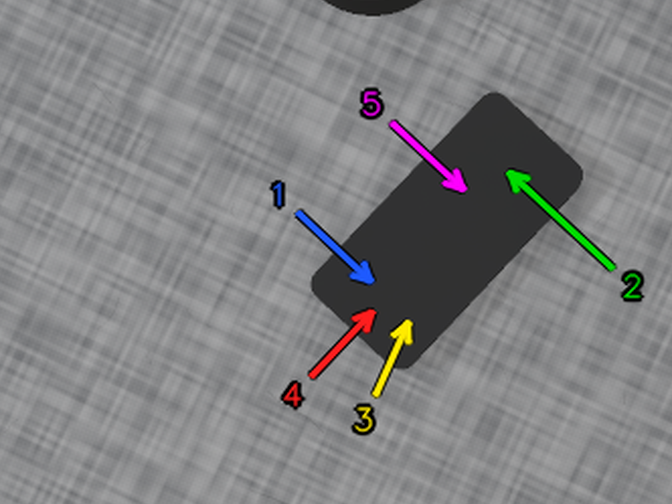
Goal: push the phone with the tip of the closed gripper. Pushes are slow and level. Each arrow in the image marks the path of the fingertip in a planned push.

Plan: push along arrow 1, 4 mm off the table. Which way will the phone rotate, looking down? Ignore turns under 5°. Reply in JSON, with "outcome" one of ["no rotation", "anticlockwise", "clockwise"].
{"outcome": "anticlockwise"}
